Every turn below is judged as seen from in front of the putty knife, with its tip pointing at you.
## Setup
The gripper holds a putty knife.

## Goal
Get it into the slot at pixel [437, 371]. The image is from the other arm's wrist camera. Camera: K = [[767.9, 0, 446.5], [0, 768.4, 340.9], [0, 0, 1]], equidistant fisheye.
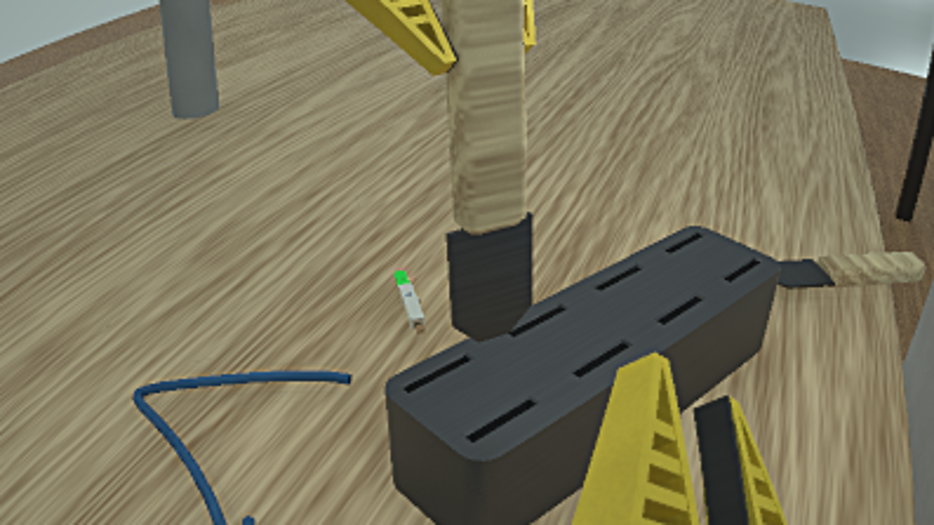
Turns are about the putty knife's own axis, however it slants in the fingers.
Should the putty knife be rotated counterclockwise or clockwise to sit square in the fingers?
Clockwise
